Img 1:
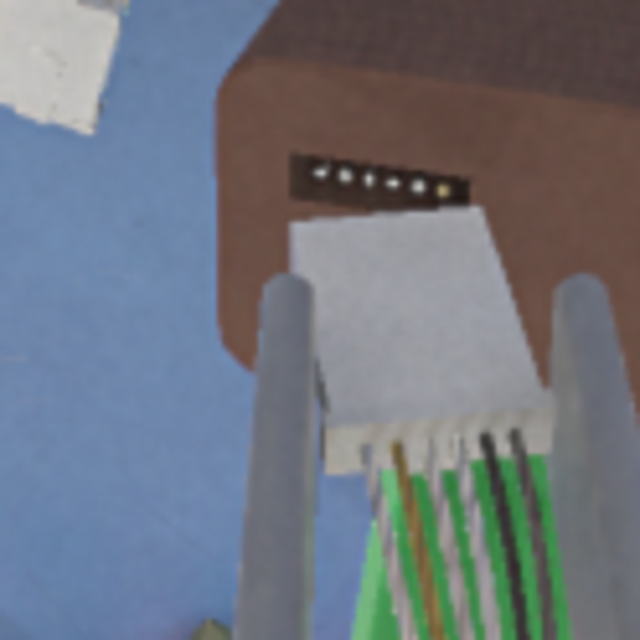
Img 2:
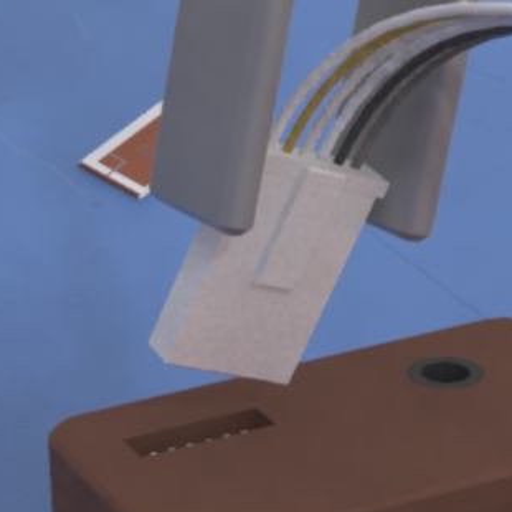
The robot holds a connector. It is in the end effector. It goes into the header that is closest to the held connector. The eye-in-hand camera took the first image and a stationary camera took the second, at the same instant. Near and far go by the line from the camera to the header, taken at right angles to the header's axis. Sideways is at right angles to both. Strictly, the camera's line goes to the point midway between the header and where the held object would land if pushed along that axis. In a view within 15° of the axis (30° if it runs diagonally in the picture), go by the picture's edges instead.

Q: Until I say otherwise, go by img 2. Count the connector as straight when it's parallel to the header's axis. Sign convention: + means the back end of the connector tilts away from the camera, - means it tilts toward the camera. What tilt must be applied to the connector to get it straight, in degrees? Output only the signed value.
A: -4
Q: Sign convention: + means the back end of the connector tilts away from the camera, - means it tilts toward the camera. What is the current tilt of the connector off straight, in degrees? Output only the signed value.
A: +4
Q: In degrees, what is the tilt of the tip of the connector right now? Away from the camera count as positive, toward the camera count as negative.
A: -4°
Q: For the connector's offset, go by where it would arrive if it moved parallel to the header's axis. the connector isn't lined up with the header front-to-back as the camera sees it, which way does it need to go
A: forward, toward the camera
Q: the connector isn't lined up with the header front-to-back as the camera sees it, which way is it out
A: back, away from the camera
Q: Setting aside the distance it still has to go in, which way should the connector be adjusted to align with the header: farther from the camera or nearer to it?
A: Nearer
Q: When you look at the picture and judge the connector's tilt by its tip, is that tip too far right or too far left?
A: The tip is too far left.
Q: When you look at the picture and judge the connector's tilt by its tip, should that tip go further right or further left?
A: The tip should go further right.
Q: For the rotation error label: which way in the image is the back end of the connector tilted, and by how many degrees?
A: Right, 24°
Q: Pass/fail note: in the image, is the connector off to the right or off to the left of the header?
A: Off to the right
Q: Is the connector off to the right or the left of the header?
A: It's off to the right.
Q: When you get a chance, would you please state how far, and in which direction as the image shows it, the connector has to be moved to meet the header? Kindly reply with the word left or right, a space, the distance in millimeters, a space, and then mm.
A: left 2.3 mm
